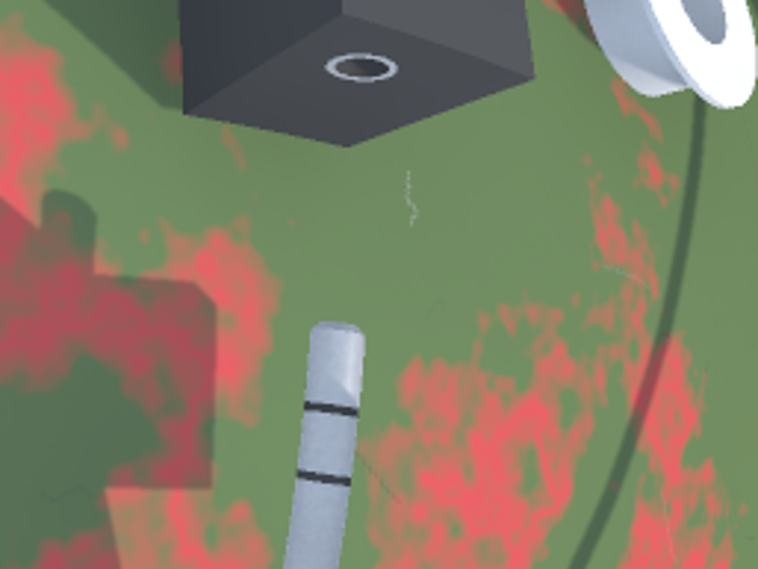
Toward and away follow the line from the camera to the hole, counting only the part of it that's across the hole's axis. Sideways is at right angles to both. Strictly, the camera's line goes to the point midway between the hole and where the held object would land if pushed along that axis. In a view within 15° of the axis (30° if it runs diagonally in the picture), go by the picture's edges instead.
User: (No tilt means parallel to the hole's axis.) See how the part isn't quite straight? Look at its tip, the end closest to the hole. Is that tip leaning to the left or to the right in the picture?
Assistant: Right
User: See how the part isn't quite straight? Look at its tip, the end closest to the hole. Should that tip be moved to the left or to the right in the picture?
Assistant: Left
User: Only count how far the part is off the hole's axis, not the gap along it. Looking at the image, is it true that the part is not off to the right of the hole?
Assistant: Yes
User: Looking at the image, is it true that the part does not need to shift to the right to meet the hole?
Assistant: No
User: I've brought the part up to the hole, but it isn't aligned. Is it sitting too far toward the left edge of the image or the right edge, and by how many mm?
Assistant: The left edge, 3.6 mm
